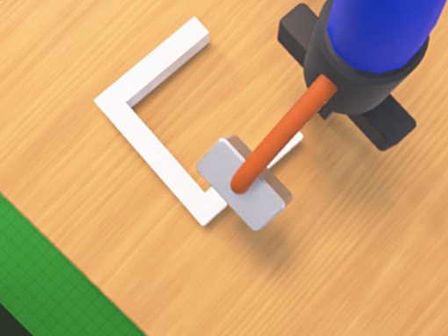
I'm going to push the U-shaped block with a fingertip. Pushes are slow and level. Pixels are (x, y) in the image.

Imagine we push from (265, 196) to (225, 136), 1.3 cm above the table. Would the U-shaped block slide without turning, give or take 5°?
No.
